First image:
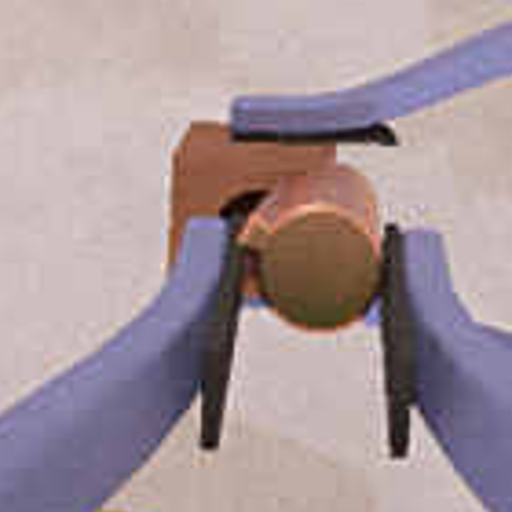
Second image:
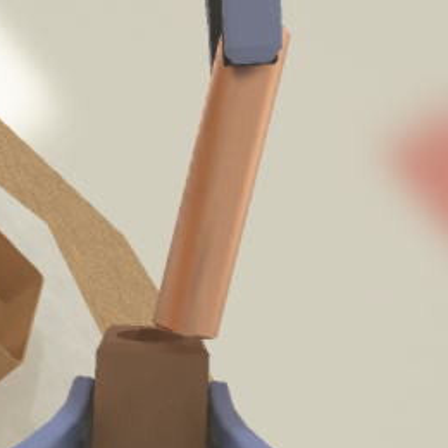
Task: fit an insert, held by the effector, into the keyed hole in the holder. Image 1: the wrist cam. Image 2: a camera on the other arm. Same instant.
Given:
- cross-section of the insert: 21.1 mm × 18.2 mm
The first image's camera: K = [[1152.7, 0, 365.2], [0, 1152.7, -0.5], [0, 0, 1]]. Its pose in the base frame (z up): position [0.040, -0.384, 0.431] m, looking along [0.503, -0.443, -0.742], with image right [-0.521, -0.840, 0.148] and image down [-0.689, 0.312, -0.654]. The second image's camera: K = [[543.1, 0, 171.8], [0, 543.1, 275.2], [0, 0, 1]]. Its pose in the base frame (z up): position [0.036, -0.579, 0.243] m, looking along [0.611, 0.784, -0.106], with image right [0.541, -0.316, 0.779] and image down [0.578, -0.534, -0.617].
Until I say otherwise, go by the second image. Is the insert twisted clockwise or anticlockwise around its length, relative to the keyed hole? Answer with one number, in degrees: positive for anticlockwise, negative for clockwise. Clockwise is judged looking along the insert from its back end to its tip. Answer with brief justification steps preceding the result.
Across its tip, its midline runs from (157, 323) to (212, 339)
Matched to the keyed hole, that would run from (155, 324) to (213, 338)
So it's rolled about 24° clockwise
Final answer: -24
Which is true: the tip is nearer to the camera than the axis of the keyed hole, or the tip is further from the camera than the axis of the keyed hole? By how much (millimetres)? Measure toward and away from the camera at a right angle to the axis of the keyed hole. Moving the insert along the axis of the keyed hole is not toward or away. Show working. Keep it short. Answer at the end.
The second image: tip at (184, 331), keyed hole at (150, 335)
The first image: tip at (334, 205), keyed hole at (259, 235)
Let g be the gap along the axis, d the offset away from the second image's camera, and s the offset to the right in the second image
s ≈ 9.6 mm
In the second image it looks 1.6 mm out along the axis: 0.98 g + 0.18 d - 0.01 s = 1.6
In the first image it looks 14.1 mm across the axis (right is positive): -0.99 d - 0.14 s = 14.1
Solving: g = 4.6 mm, d = -15.6 mm
Final answer: 15.6 mm nearer
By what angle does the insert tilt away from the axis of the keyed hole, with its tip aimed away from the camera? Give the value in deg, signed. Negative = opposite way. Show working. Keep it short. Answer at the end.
If it were straight, the insert would be seen about 80° from end-on
It's seen about 83° from end-on
Its back end leans 83 - 80 = 3° further from the camera, so its tip points nearer to the camera
Final answer: -3
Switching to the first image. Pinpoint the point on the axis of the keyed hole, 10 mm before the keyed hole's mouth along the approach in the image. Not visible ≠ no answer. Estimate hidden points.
(255, 251)
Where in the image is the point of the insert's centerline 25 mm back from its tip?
(331, 219)
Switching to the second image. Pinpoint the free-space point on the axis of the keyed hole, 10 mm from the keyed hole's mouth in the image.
(151, 302)
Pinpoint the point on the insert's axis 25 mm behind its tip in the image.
(205, 241)
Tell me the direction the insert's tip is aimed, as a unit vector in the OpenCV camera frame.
[-0.23, 0.97, 0.03]
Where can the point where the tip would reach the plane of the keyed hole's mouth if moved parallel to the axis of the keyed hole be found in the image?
(183, 347)
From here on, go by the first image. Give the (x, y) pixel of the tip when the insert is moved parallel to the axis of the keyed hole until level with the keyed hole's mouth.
(334, 199)
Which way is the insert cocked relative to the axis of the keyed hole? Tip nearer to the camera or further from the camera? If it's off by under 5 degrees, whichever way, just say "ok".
Further
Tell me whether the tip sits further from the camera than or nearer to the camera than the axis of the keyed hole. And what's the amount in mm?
10.3 mm nearer
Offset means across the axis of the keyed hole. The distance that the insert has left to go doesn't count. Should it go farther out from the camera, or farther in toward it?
Farther out from the camera, 10.3 mm.
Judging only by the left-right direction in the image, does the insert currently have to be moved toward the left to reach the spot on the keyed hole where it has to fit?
Yes
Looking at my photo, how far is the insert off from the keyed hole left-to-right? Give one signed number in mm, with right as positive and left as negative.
+15.1 mm
